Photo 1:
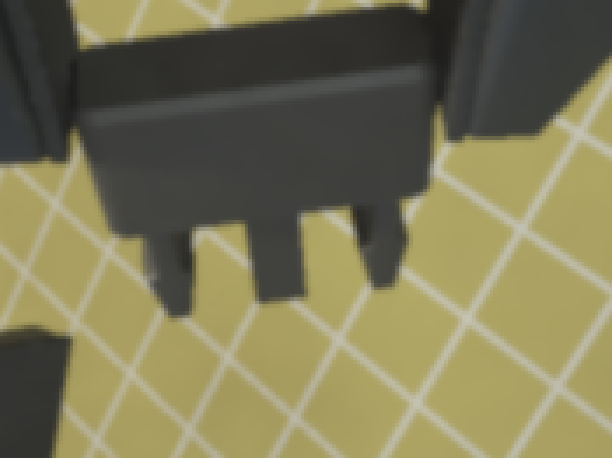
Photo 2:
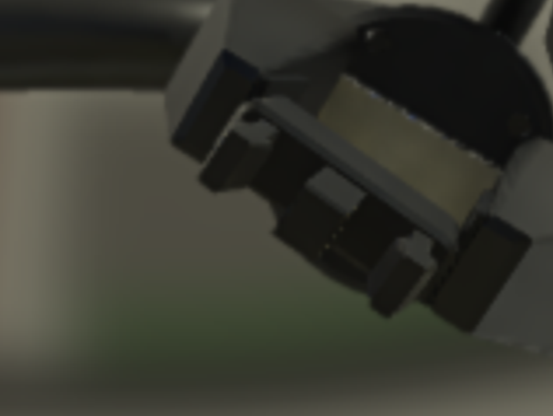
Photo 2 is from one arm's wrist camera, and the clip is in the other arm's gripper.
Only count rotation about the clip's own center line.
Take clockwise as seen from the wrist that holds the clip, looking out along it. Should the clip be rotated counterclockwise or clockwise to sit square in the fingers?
clockwise
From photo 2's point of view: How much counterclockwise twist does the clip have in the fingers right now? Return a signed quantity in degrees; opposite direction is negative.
-4
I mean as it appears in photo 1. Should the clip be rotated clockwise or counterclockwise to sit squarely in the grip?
clockwise
